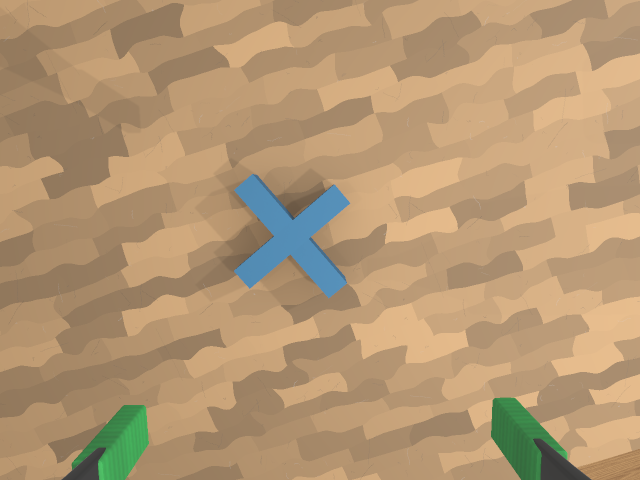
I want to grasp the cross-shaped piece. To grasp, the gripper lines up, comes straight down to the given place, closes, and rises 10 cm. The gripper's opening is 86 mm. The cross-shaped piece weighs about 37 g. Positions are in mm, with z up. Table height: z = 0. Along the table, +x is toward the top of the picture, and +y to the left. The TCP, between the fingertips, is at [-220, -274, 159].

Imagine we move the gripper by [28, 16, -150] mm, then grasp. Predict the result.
It's held firmly, and lifts cleanly.

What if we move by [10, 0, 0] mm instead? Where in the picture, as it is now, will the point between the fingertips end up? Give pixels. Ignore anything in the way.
[320, 383]

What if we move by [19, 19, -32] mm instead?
[260, 309]

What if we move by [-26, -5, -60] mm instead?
[330, 394]

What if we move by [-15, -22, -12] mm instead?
[394, 445]

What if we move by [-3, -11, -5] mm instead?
[362, 421]

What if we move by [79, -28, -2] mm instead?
[440, 94]

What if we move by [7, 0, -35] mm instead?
[319, 340]
